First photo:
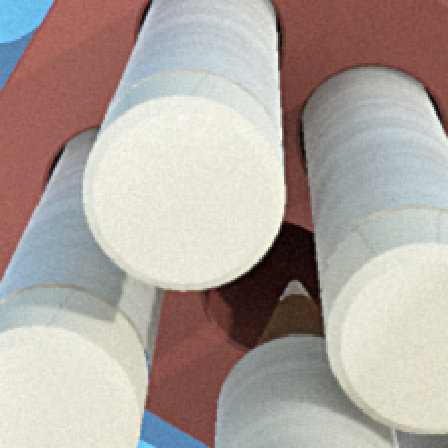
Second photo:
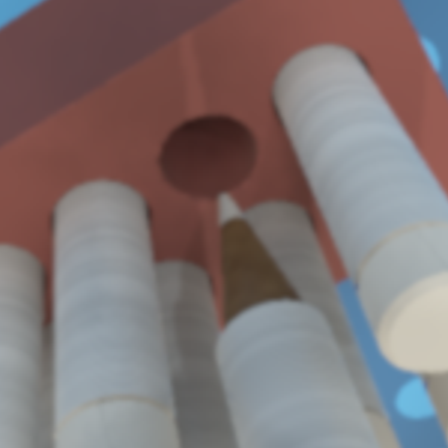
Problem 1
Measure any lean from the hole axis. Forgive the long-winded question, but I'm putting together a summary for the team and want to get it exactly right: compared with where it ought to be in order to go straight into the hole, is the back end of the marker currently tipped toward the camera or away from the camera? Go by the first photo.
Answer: Toward

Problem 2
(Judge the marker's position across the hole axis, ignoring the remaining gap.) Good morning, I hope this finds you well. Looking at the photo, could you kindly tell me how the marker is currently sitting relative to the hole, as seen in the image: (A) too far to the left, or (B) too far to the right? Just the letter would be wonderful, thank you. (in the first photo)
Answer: B

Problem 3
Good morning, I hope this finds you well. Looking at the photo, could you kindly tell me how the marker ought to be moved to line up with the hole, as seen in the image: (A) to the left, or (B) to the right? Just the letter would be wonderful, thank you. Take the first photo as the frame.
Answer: A

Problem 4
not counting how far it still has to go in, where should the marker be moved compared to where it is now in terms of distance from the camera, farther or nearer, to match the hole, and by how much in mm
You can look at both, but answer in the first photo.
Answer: farther, 2.9 mm

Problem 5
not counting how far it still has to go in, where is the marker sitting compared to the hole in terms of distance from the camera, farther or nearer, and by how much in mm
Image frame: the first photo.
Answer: nearer, 2.9 mm
